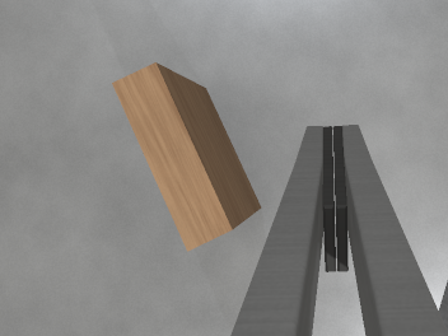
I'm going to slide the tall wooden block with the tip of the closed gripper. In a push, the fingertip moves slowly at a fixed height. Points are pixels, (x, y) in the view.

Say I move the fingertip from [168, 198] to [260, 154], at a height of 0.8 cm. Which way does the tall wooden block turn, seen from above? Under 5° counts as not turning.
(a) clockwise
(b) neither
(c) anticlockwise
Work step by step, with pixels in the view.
In the view, it goes mostly right.
The center of mass is at [198, 155]. Projected to the push's height, it's at [214, 155].
The push's line passes below the center of mass.
Pushing right, below the center of mass, turns it counterclockwise.
Answer: c
